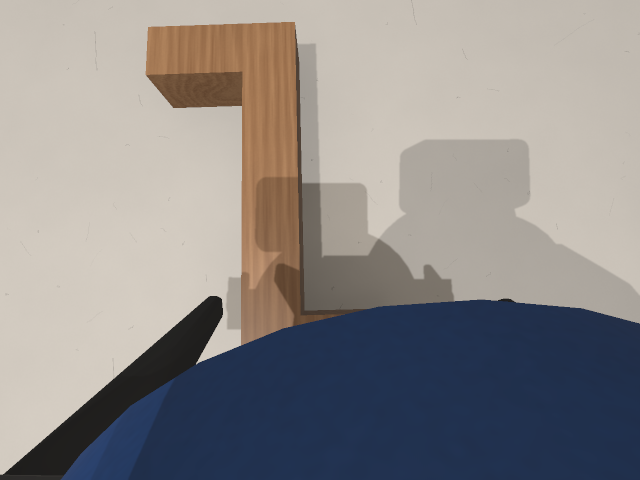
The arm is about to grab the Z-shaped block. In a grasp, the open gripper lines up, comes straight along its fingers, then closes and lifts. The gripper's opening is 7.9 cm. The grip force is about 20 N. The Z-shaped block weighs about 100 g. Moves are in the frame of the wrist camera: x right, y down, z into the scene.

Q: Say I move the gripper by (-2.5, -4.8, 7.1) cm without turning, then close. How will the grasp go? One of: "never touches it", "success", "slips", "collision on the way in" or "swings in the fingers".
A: success
